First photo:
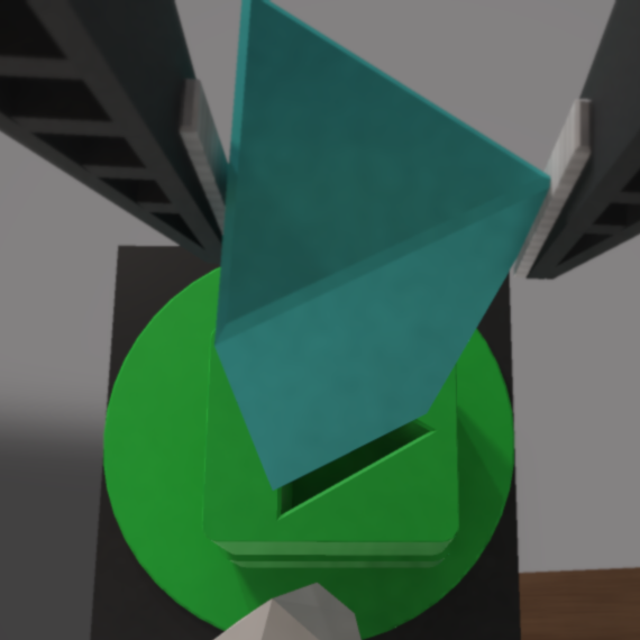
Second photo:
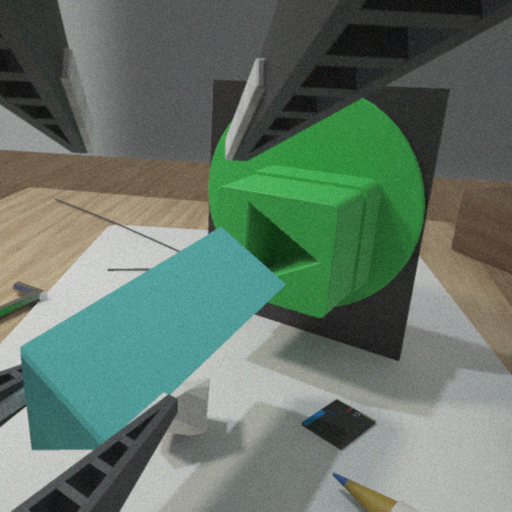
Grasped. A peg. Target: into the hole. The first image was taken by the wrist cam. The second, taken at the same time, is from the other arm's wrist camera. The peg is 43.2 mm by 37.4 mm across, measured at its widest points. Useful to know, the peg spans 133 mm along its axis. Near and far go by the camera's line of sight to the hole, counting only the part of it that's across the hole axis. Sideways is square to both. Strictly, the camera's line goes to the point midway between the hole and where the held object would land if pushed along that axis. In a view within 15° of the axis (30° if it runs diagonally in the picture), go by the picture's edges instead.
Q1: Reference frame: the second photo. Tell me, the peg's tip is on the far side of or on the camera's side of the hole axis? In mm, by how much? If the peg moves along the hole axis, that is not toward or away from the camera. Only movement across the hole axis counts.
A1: Far side, 1 mm
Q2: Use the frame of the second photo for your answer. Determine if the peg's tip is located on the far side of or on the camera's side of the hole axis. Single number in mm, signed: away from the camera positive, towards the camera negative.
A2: 1
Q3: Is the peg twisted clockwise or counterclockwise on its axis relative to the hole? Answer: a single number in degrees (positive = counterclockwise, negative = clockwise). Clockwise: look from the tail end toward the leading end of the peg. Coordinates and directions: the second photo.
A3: -2
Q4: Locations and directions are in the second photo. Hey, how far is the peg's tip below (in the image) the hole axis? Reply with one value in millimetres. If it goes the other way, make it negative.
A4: 1
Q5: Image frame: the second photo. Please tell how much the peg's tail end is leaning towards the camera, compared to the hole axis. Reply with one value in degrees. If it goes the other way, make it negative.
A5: 1
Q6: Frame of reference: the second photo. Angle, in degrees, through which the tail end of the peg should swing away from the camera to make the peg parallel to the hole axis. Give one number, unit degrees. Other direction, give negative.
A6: 1
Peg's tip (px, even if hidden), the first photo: (328, 408)
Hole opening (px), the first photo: (332, 430)
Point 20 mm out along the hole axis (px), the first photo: (329, 413)
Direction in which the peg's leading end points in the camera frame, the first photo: [-0.08, 0.18, 0.98]
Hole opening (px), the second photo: (269, 250)
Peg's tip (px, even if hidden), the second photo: (241, 270)
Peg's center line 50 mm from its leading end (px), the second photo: (189, 310)
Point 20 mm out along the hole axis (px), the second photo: (251, 260)
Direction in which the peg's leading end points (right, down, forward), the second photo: [0.56, -0.32, 0.76]
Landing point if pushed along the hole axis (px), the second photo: (269, 253)
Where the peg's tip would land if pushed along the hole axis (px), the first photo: (332, 435)
